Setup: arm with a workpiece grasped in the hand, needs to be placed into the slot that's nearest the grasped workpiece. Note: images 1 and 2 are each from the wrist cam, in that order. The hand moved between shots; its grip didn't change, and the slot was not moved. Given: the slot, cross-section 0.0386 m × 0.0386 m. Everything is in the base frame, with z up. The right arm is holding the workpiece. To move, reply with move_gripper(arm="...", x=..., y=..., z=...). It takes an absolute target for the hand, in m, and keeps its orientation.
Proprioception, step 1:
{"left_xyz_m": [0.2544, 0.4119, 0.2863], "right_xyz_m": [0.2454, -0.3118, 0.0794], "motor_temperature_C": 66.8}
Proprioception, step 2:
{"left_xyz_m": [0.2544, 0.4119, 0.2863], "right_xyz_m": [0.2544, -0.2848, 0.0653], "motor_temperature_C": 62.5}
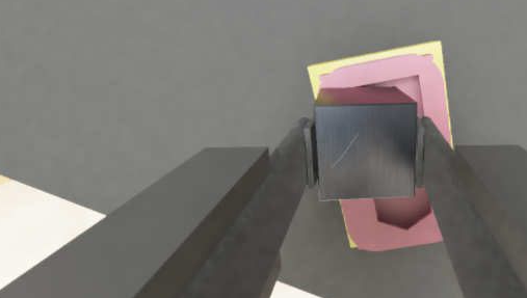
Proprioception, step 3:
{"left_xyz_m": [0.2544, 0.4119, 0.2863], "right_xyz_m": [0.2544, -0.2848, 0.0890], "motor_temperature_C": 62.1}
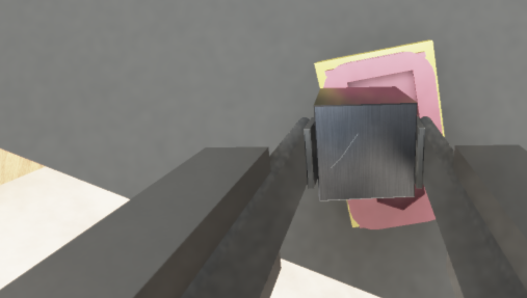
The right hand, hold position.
move_gripper(arm="right", x=0.2544, y=-0.2848, z=0.0890)
